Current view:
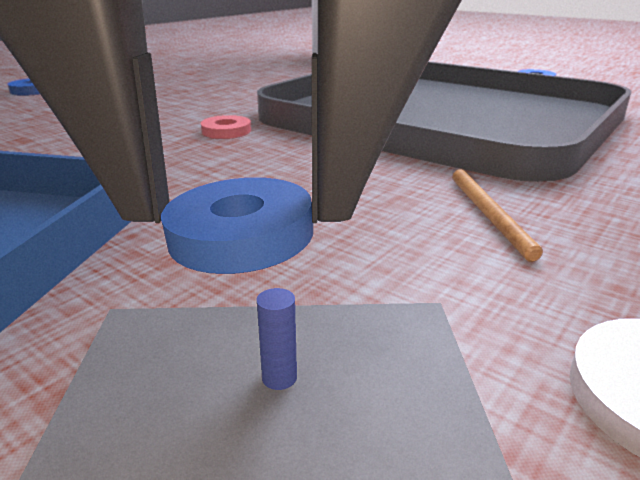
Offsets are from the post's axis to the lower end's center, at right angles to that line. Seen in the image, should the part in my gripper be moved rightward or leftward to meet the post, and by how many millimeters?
Rightward, 5 mm
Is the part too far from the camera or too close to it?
Too far from the camera, by 3 mm.
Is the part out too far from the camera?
Yes
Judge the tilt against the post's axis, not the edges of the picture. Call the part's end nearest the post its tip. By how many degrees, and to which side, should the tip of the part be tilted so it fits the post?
3° to the left
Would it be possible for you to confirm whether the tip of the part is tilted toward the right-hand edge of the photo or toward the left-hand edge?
It is tilted toward the right-hand edge.
